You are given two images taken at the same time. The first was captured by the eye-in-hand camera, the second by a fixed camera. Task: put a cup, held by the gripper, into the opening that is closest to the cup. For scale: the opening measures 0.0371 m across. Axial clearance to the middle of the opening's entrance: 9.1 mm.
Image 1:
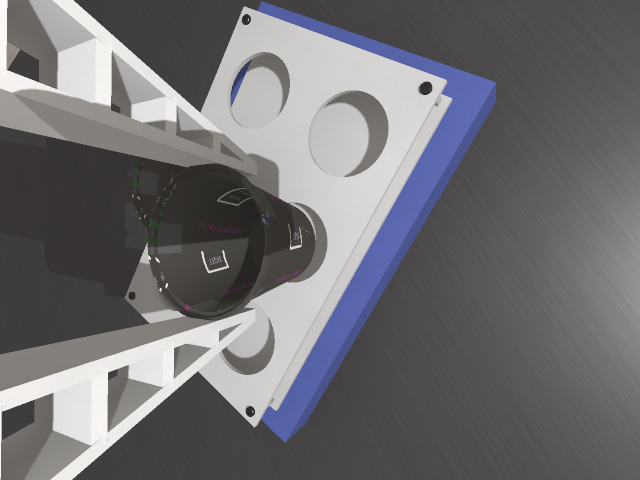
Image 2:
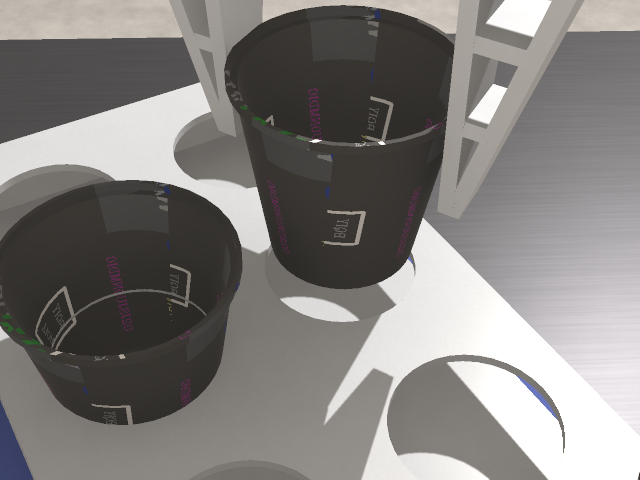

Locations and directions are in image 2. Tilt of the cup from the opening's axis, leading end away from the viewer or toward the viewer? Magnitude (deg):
0°
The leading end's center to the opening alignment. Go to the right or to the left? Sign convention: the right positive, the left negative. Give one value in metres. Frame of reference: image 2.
-0.0001
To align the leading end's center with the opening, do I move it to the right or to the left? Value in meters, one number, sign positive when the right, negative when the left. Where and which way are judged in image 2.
-0.0001
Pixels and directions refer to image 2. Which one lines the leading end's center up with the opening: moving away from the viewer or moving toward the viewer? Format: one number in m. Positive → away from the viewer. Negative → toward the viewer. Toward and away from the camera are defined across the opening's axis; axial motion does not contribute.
-0.0002
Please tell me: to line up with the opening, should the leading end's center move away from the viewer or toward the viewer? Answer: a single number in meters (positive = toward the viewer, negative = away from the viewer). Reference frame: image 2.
0.0002
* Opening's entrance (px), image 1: (291,242)
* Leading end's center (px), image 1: (280,242)
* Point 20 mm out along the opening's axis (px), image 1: (266,242)
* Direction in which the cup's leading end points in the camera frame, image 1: [0.44, 0.01, 0.90]
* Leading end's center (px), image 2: (341,237)
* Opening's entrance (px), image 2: (339,264)
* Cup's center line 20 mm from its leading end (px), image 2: (344,172)
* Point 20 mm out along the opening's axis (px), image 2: (342,203)
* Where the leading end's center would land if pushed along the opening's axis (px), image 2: (340,263)
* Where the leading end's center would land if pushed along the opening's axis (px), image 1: (291,242)
